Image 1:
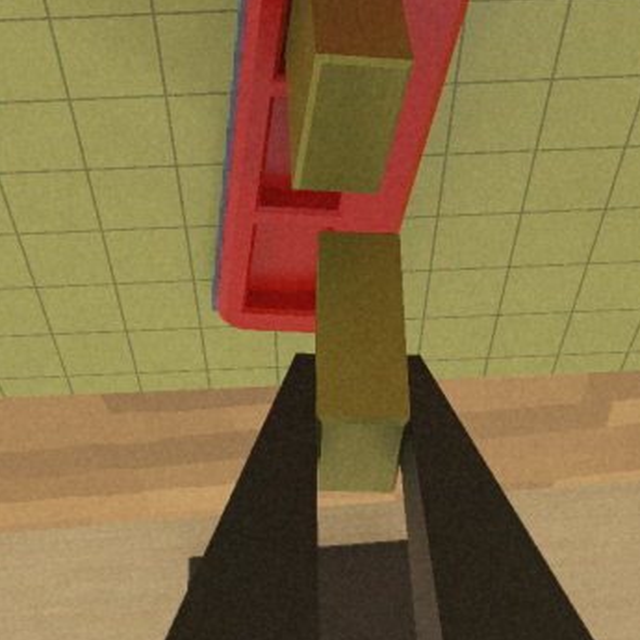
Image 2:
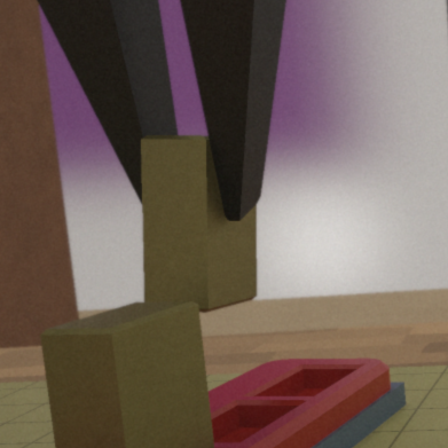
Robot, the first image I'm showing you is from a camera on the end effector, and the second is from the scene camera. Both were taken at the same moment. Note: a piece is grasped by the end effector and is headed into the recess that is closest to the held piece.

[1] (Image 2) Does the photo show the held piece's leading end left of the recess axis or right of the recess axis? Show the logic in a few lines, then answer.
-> Leading end at [203, 305], recess at [237, 419]
Gap along the axis ≈ 24.8 mm
Pushed straight in, it lands at [215, 413]
Its miss has a component of 20.6 px left
Scale that way ≈ 4.72 px/mm
Offset = 20.6 / 4.72 = 4.4 mm
Answer: Left
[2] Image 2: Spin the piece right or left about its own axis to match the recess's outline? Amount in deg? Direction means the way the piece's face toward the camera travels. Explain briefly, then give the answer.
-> Across its leading end, its midline runs from [177, 304] to [230, 305]
Matched to the recess, that would run from [179, 304] to [228, 306]
So it's rolled about 7° right
Answer: Left, 7°
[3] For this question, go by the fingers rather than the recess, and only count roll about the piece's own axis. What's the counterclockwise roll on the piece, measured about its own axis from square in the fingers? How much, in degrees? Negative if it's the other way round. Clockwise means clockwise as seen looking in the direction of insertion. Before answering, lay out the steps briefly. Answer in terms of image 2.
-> Across its leading end, its midline runs from [177, 304] to [230, 305]
Square in the fingers, that would run from [177, 304] to [230, 305]
So it's rolled about 0°
Answer: 0
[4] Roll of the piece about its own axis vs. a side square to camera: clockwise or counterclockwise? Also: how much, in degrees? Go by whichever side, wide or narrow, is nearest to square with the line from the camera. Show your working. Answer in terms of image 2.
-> Across its leading end, its midline runs from [177, 304] to [230, 305]
Square to the camera, that would run from [174, 305] to [232, 304]
So it's rolled about 24° clockwise
Answer: Clockwise, 24°
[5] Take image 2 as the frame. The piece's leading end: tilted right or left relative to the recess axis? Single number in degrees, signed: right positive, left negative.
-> -5
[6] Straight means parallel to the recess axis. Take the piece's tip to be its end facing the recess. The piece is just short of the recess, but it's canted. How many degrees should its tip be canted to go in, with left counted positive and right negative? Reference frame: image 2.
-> -5°
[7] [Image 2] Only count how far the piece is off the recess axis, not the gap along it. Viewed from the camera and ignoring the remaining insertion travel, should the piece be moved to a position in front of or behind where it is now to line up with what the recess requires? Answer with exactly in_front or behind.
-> in_front
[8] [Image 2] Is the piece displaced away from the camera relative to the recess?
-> Yes
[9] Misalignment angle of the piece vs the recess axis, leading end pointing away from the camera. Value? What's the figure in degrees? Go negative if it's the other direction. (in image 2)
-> -2
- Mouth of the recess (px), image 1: [308, 160]
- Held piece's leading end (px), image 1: [355, 273]
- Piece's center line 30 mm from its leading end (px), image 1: [357, 422]
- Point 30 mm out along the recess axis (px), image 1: [317, 277]
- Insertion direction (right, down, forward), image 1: [-0.03, -0.74, 0.68]
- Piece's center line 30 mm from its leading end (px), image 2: [201, 169]
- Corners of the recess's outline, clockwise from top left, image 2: [165, 440], [237, 401], [302, 401], [237, 441]
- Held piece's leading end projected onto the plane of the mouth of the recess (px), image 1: [344, 179]
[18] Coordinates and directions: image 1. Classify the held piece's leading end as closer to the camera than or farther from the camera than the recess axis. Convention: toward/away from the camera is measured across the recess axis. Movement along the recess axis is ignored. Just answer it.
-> Farther
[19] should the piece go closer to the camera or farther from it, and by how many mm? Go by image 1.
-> closer to the camera, 6.2 mm
